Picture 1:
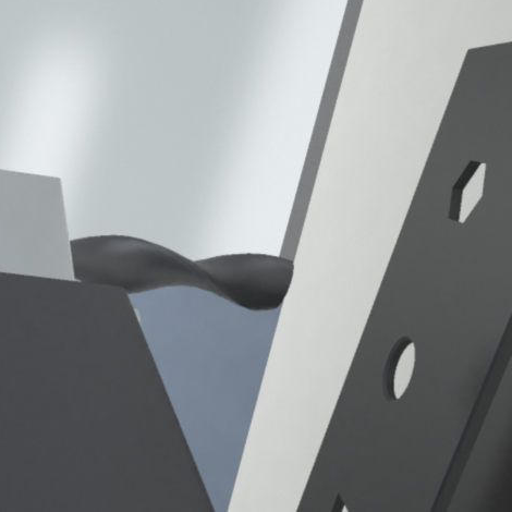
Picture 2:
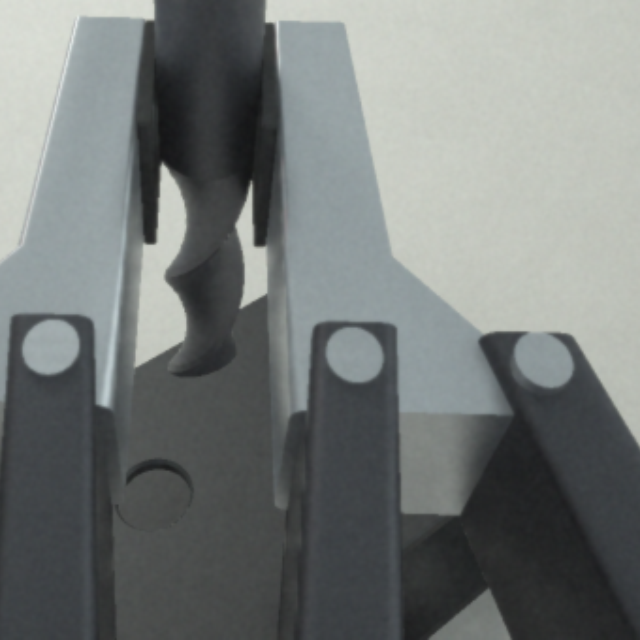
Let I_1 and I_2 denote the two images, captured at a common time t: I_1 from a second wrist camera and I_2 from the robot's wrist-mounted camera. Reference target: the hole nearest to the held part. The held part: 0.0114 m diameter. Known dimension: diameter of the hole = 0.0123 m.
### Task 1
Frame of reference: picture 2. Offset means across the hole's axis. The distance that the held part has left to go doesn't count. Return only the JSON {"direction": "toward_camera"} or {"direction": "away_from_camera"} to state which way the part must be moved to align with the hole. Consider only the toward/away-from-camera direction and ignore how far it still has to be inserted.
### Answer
{"direction": "toward_camera"}
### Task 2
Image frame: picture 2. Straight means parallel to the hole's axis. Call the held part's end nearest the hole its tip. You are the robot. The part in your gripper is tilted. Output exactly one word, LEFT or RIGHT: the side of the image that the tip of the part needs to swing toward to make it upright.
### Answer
RIGHT
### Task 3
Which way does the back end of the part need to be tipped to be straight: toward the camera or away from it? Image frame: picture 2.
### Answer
The back end needs to be tipped away from the camera.
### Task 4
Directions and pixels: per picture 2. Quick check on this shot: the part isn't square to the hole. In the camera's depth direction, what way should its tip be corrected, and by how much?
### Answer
Toward the camera, 20°
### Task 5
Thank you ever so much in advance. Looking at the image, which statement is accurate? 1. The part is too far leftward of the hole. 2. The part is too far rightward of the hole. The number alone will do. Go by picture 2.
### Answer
2
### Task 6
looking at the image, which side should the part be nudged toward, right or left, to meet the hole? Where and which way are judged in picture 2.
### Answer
left
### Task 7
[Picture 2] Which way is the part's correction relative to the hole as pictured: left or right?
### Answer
Left
